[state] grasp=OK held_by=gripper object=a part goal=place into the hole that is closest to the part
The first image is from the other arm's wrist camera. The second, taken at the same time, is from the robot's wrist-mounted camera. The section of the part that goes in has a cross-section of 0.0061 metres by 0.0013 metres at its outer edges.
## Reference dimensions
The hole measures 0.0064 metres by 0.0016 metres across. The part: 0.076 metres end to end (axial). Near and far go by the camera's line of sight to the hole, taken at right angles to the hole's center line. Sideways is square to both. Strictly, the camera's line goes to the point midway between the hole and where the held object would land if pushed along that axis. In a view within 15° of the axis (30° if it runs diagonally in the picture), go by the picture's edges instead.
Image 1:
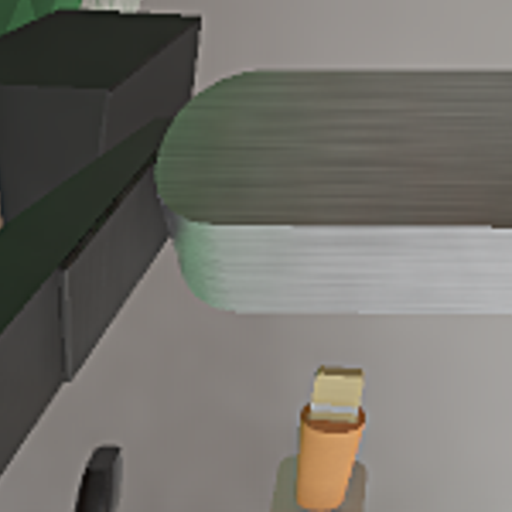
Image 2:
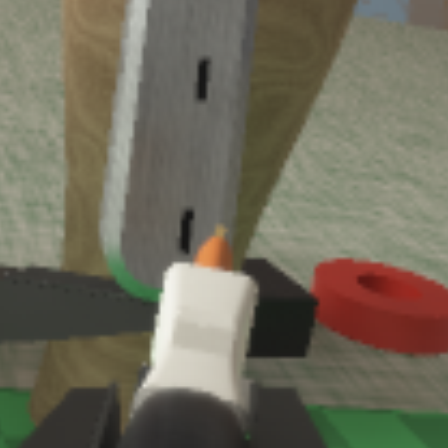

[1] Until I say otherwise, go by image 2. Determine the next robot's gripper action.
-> Tilt the part's tail end 11 degrees to the right and 11 degrees toward the top of the picture, pivoting on its tip. Twist it 4 degrees anticlockwise, as seen from its tail end. Shift the part 2.4 mm toward the bottom of the picture. Then guide it straight in.
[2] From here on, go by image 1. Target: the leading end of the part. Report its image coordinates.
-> (340, 371)
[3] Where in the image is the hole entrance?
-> (290, 221)
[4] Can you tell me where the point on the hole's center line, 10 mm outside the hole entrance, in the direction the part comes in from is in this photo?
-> (301, 276)
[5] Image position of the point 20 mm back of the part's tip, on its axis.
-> (321, 482)
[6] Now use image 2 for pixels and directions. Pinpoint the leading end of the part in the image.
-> (216, 247)
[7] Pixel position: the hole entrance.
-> (185, 230)
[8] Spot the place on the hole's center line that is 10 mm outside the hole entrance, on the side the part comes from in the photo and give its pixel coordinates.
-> (194, 241)
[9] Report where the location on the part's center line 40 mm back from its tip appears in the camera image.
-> (191, 398)
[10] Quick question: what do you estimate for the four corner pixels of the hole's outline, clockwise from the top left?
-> (182, 208), (193, 209), (188, 253), (178, 252)
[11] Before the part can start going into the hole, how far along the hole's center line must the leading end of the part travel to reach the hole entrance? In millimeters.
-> 29.7 mm
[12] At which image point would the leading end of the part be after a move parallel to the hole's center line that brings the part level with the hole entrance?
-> (189, 213)
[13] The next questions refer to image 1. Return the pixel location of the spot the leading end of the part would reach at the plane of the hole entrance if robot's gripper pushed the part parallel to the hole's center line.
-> (312, 220)
